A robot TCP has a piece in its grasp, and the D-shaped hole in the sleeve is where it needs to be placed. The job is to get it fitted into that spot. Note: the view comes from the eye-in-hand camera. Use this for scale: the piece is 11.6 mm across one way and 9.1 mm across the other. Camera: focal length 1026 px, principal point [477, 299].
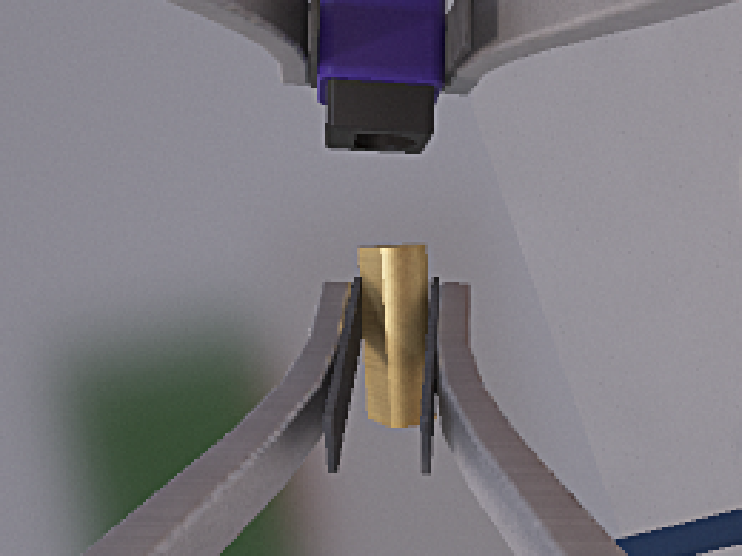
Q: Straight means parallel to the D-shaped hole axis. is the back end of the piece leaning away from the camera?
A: yes
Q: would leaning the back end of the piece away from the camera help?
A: no
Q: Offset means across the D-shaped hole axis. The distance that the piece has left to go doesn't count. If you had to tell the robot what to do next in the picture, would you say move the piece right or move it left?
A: I'd say move it left.
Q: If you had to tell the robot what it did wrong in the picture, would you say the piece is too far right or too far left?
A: I'd say it's too far right.
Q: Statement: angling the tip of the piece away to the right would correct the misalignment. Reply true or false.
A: true
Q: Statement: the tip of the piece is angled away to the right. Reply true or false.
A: false
